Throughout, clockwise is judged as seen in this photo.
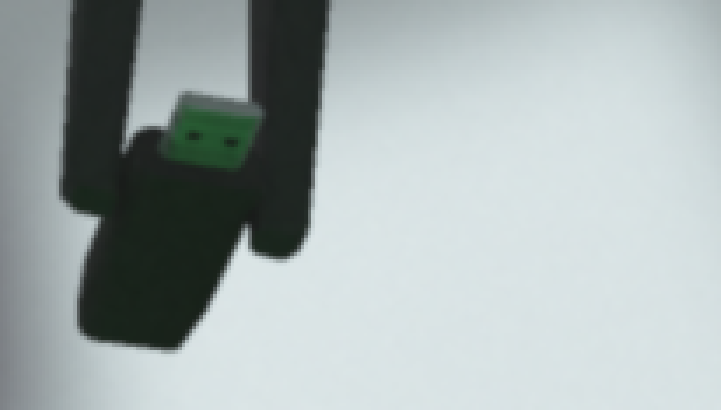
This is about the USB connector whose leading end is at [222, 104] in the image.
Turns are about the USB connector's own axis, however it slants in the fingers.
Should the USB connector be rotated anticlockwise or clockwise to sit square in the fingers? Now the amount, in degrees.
Clockwise, 8°
